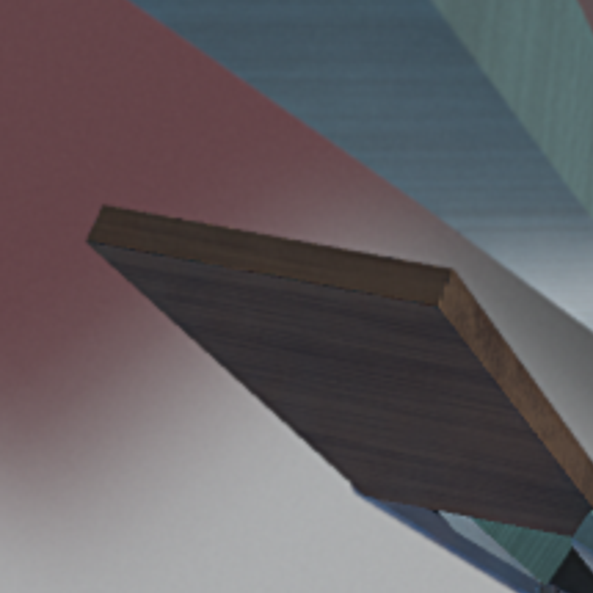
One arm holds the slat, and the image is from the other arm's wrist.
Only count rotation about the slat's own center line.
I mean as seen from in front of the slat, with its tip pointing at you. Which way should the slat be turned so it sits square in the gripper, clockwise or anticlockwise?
clockwise

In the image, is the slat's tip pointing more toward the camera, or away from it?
toward

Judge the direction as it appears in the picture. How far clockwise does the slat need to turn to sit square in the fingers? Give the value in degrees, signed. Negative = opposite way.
18
